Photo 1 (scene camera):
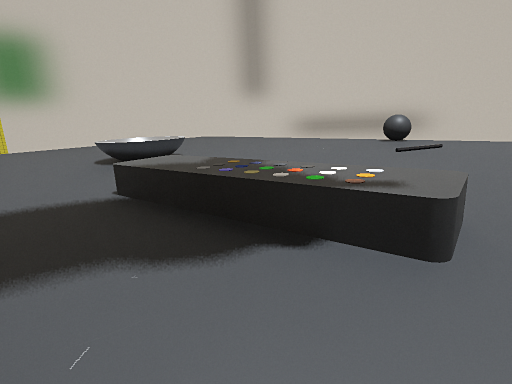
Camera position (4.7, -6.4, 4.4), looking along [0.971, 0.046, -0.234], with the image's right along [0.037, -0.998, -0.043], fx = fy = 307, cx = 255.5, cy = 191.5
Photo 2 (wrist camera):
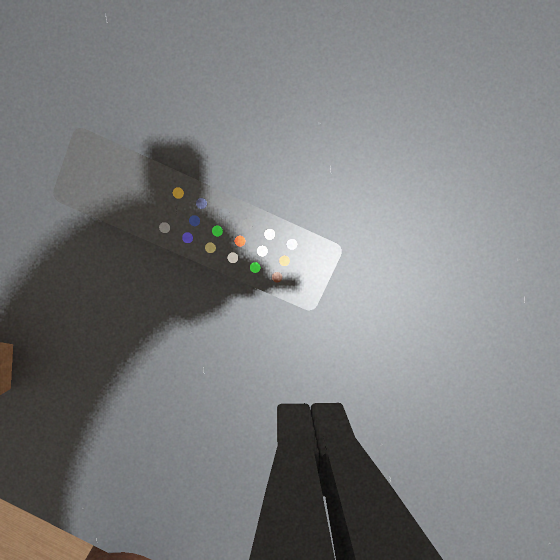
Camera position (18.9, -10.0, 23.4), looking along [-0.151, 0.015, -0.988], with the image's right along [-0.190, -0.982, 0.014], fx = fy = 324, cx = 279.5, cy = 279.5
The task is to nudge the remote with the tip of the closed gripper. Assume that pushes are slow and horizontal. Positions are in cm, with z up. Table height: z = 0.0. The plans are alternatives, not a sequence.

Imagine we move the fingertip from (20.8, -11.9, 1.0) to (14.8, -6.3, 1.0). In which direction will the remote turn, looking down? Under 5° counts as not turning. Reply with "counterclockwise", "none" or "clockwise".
clockwise

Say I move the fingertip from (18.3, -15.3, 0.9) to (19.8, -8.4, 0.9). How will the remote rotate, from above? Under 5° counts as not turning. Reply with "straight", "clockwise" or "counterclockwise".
clockwise

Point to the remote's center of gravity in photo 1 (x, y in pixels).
(248, 185)

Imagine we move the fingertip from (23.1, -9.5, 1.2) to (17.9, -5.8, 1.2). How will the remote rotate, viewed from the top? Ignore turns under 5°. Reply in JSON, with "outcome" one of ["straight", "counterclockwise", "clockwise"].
{"outcome": "clockwise"}

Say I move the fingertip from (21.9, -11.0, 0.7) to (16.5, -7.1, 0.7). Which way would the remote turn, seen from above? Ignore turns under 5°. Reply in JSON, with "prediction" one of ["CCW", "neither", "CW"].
{"prediction": "CW"}

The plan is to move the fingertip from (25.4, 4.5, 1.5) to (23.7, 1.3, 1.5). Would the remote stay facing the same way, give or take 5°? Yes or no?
Yes

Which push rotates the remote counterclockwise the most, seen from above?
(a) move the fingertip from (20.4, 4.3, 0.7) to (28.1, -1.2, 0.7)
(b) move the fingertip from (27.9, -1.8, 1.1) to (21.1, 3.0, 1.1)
(b)

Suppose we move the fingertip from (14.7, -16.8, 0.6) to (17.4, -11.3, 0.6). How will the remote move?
It slides along with almost no turn.

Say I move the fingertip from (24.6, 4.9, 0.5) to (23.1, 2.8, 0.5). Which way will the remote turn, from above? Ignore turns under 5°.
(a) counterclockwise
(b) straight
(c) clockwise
b

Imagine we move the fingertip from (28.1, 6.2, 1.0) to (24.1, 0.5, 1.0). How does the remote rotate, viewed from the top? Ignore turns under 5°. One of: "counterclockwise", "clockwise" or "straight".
straight

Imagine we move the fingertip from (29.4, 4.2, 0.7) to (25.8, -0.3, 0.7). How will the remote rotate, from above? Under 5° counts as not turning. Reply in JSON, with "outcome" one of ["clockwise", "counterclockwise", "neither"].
{"outcome": "neither"}

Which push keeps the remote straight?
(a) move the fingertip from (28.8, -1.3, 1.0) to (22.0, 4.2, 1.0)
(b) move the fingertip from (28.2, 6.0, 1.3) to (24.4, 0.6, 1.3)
(b)
